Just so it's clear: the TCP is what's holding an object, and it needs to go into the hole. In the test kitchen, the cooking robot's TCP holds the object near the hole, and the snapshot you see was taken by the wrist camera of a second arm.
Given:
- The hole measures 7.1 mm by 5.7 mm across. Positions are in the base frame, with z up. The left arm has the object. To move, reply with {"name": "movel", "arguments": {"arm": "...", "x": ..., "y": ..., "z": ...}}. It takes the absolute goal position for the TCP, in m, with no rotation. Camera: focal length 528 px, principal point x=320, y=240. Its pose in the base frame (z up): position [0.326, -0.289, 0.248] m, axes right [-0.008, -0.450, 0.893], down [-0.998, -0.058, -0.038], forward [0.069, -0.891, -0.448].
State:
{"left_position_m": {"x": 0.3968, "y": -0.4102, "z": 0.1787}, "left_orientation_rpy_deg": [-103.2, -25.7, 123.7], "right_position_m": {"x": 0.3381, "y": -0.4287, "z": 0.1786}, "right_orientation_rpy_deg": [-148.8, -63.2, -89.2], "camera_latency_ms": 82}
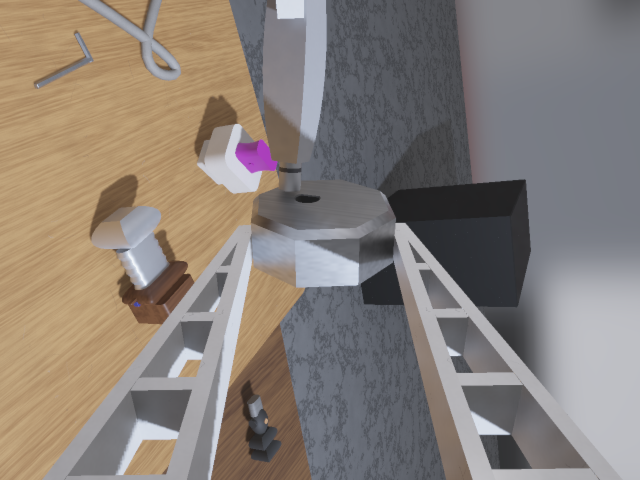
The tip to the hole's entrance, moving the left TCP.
{"name": "movel", "arguments": {"arm": "left", "x": 0.3937, "y": -0.4097, "z": 0.1850}}
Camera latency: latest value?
82 ms
